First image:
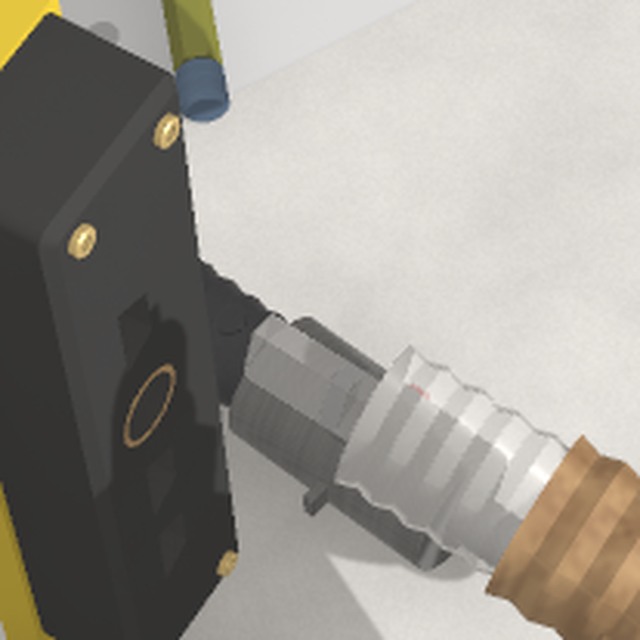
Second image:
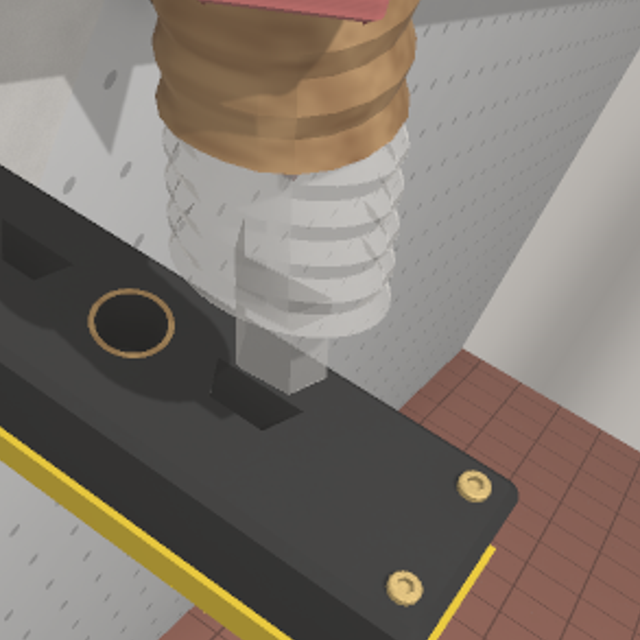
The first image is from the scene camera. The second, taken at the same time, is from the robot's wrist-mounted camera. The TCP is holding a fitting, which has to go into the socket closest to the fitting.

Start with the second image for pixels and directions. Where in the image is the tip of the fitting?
(273,369)
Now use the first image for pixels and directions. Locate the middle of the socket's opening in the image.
(136,328)
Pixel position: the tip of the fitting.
(257,340)
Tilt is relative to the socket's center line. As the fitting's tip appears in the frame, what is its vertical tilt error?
Tip tilted up
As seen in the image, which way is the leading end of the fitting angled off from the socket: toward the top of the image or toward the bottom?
top
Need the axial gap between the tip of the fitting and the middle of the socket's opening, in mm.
16 mm
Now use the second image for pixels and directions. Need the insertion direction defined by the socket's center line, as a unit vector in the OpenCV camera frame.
[-0.02, 0.62, 0.79]
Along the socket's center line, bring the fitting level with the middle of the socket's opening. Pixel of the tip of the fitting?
(253,437)
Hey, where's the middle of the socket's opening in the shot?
(247,398)
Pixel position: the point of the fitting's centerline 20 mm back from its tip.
(276,255)
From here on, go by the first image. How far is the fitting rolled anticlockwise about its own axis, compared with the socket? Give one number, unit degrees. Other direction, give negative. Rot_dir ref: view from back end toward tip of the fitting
-2
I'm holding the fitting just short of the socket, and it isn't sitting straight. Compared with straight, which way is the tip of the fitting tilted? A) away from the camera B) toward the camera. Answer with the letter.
B
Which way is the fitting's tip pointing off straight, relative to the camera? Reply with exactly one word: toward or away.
toward
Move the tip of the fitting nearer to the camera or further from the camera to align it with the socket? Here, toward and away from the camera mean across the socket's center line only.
further
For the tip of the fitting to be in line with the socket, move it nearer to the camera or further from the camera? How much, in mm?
further, 2 mm
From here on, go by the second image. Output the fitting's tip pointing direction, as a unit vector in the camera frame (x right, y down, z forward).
[0.12, 0.70, 0.71]
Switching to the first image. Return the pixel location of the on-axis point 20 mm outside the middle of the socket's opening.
(263,396)
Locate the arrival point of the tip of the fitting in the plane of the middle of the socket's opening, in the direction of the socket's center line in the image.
(152,285)
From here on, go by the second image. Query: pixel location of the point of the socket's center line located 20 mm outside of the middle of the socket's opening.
(271,311)
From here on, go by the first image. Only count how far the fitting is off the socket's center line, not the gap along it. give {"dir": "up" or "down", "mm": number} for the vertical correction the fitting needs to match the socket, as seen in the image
{"dir": "down", "mm": 6}
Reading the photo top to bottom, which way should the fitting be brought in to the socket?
Toward the bottom
